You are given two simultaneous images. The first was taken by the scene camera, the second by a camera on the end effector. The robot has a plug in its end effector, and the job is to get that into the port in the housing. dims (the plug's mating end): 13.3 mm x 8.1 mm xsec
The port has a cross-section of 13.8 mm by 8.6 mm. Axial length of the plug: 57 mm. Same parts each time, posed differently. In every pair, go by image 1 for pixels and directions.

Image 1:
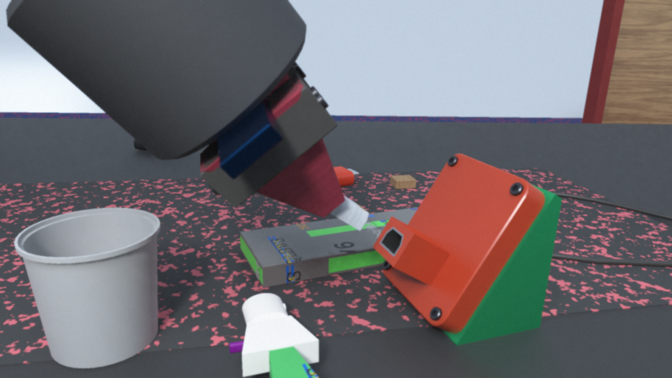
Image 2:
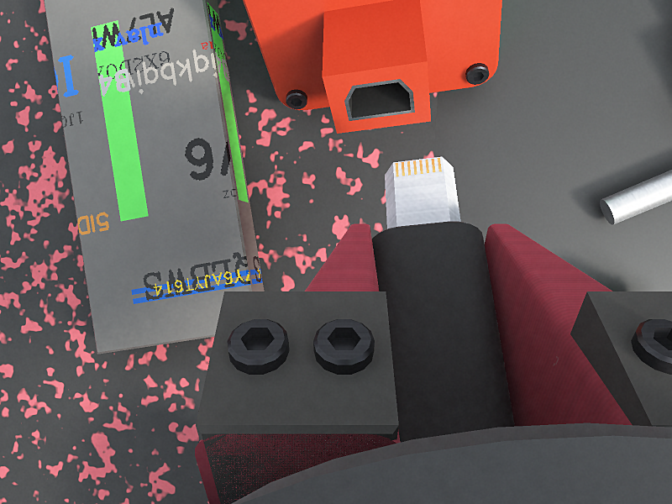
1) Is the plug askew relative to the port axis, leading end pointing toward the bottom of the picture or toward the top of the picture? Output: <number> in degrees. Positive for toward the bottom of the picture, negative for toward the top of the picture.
2
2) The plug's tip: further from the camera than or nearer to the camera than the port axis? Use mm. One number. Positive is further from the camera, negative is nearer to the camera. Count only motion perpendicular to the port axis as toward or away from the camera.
-7.7
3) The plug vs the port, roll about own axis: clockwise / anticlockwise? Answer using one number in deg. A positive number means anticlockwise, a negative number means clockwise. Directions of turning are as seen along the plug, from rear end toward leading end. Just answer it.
0
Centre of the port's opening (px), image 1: [392, 240]

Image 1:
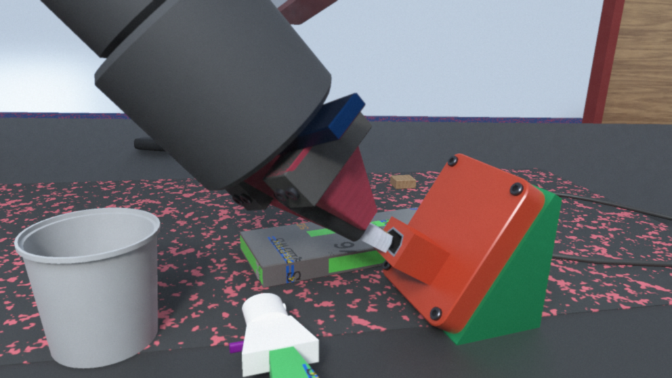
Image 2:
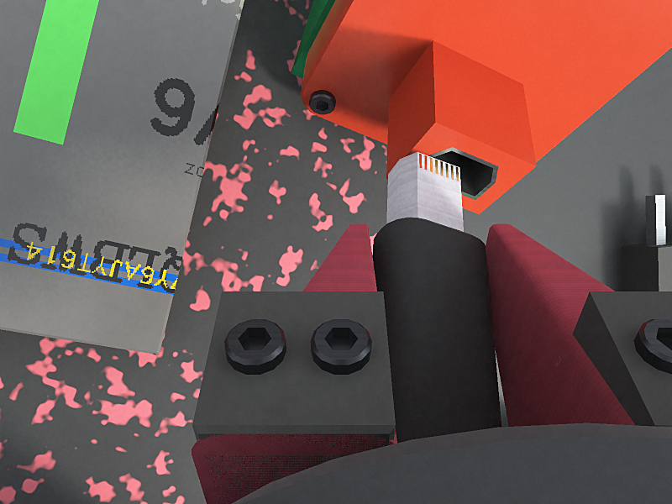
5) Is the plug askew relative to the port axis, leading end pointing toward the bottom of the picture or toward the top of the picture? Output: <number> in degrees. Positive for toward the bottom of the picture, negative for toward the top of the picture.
0
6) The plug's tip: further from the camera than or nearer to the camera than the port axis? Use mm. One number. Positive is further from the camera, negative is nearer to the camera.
5.8
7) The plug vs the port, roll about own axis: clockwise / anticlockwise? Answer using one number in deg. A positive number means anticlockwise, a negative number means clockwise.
3
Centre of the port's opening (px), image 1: [392, 240]

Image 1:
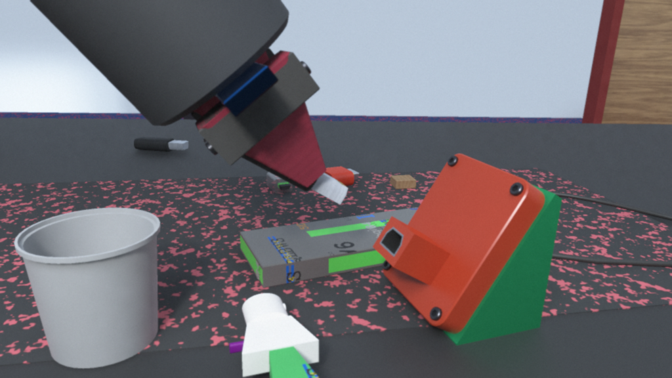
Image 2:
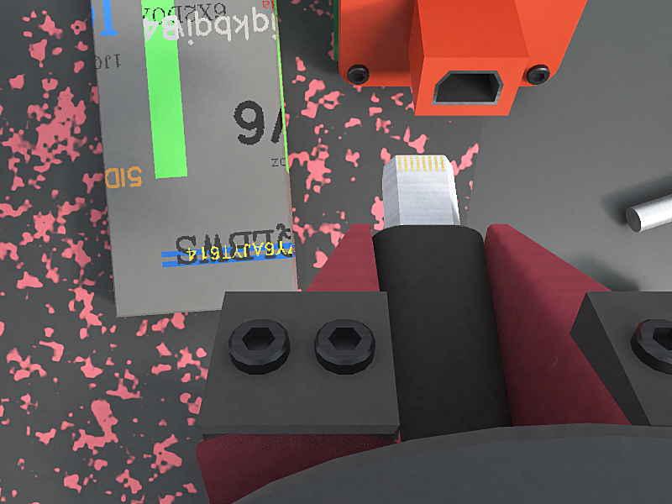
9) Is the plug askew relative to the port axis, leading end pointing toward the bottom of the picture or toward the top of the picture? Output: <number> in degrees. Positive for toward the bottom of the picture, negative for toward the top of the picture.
0
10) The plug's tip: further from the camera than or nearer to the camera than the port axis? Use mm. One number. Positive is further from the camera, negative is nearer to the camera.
13.8
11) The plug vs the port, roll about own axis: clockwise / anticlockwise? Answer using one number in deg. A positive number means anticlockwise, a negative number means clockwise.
0
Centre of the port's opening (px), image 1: [392, 240]

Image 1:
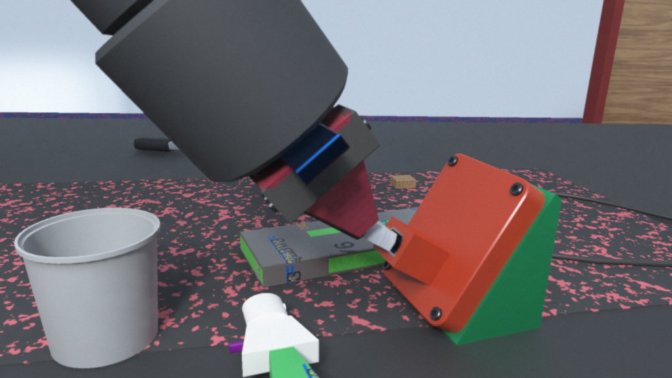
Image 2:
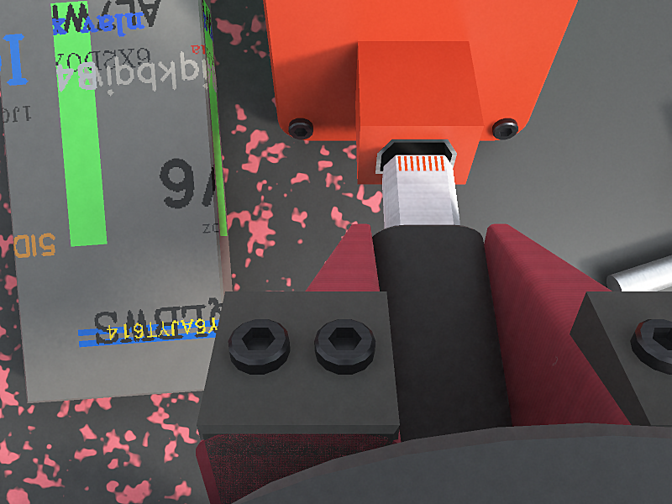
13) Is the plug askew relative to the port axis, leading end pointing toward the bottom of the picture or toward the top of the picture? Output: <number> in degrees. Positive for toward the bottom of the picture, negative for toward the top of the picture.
0
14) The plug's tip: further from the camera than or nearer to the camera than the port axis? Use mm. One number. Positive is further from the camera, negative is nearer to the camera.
0.0
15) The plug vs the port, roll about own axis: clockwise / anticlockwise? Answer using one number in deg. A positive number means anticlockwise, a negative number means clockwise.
0
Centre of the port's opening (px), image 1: [392, 240]

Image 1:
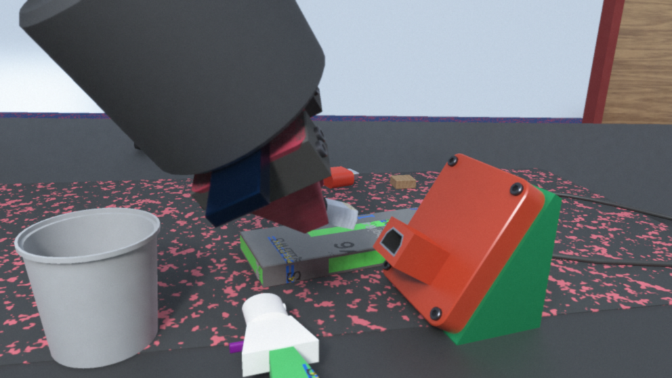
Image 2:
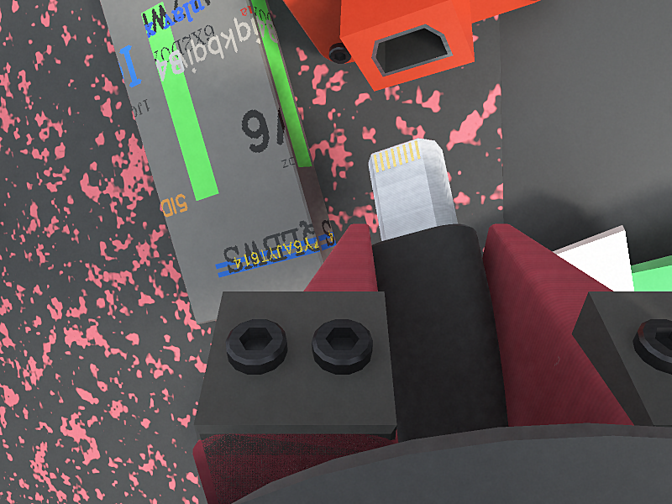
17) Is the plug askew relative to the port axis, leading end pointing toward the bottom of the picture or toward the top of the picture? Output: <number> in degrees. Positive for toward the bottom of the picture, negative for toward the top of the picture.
-13
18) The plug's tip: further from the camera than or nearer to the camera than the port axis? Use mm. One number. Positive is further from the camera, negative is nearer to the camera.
1.4
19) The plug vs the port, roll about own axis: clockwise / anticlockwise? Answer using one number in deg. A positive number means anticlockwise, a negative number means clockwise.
0
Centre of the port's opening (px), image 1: [392, 240]
